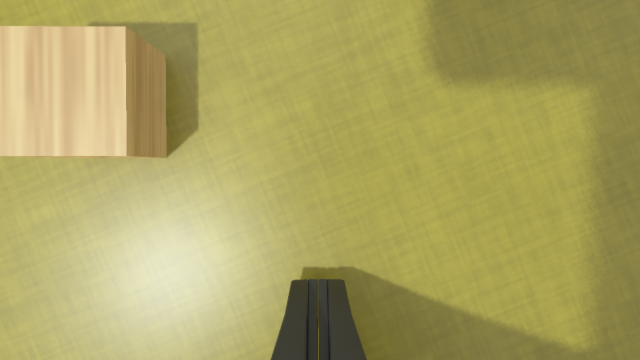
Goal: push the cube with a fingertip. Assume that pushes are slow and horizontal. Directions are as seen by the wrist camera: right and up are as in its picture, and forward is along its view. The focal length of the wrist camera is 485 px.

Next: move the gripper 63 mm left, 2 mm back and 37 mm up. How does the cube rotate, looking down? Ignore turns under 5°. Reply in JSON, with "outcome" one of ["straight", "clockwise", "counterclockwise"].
{"outcome": "clockwise"}

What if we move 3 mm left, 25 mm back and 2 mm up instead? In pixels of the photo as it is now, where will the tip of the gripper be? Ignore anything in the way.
[298, 301]

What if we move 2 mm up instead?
[317, 277]

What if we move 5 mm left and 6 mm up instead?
[295, 259]

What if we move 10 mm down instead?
[317, 325]
